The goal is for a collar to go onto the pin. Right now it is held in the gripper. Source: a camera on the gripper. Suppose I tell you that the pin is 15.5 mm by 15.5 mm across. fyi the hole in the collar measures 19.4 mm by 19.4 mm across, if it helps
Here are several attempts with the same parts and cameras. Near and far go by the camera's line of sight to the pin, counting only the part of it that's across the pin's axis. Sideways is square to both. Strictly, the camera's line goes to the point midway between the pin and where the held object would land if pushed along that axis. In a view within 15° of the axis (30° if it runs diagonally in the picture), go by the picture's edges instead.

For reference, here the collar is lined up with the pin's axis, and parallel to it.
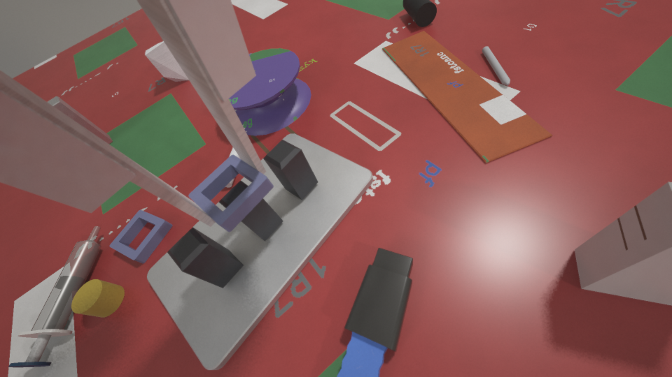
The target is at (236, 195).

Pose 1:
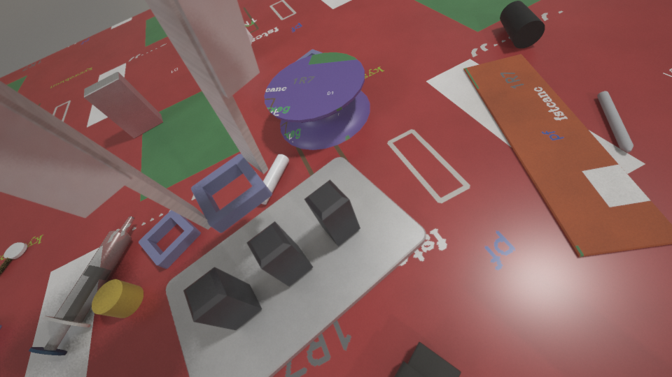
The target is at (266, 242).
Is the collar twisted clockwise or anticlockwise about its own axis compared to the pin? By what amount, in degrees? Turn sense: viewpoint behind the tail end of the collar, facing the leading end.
Anticlockwise, 1°
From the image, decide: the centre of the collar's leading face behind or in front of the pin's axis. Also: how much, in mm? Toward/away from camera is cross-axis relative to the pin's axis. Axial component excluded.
Behind, 32.1 mm
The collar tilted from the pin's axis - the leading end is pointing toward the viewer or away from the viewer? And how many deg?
0°
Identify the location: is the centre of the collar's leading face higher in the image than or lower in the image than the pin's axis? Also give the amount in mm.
Higher, 6.0 mm
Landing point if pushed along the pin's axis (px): (237, 197)
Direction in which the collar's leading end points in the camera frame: [0.23, 0.54, 0.81]

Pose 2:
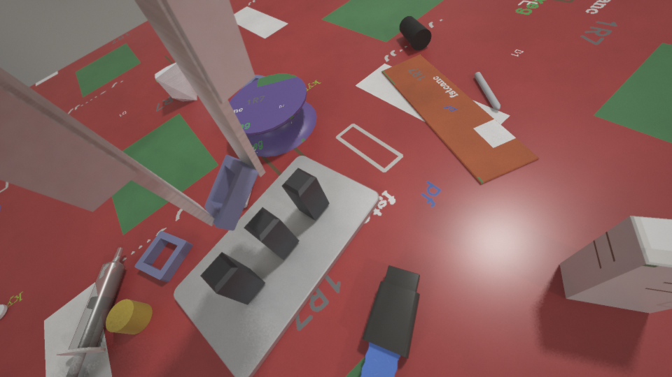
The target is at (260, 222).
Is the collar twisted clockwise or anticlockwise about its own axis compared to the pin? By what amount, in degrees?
Clockwise, 2°
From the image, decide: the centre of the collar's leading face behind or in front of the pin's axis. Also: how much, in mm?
Behind, 4.3 mm
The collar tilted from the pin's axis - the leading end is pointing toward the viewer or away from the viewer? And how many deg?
Toward, 21°
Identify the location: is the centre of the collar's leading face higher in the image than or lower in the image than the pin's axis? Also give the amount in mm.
Higher, 2.7 mm
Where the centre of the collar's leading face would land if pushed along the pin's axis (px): (259, 214)
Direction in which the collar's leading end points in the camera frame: [0.72, 0.29, 0.63]

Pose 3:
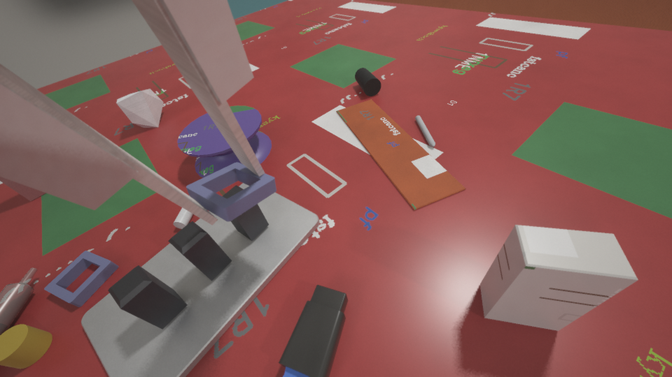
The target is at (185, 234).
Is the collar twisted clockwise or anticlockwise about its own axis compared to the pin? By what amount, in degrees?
Anticlockwise, 3°
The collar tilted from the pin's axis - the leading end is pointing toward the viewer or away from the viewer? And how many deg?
Toward, 4°
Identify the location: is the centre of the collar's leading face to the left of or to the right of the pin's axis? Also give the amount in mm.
Right, 29.7 mm
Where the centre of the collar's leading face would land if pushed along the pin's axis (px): (248, 217)
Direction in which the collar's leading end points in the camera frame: [0.00, 0.83, 0.56]

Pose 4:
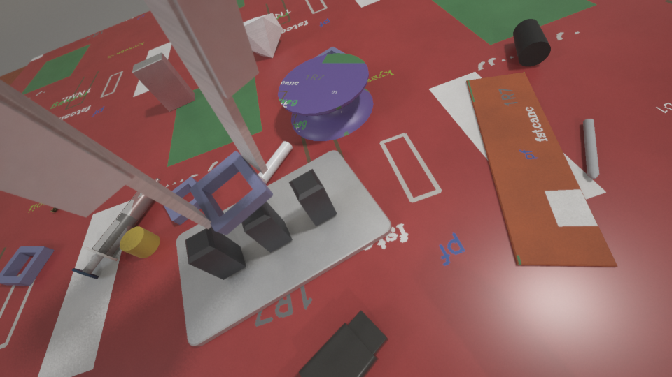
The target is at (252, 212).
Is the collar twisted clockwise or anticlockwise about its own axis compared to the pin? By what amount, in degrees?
Anticlockwise, 10°
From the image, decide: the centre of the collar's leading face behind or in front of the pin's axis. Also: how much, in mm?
Behind, 2.6 mm
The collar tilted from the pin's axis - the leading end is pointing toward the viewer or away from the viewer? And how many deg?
Away, 9°
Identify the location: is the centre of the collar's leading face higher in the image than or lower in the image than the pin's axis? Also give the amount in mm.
Higher, 0.6 mm
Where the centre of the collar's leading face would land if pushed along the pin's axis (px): (250, 208)
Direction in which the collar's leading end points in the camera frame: [0.21, 0.36, 0.91]

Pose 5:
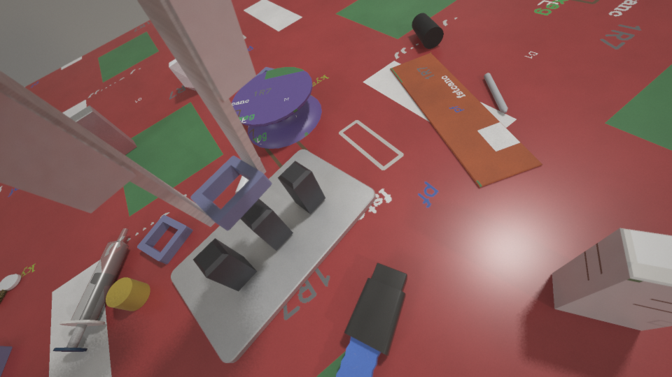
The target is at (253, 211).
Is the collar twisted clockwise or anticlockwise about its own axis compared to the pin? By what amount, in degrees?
Anticlockwise, 3°
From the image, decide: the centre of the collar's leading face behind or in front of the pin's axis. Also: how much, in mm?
In front, 3.1 mm
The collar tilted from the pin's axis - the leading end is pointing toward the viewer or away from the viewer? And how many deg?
Toward, 7°
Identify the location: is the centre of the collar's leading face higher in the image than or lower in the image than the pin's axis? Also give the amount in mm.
0.0 mm
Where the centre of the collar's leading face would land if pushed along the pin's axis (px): (256, 214)
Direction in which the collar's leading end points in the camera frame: [0.34, 0.57, 0.75]
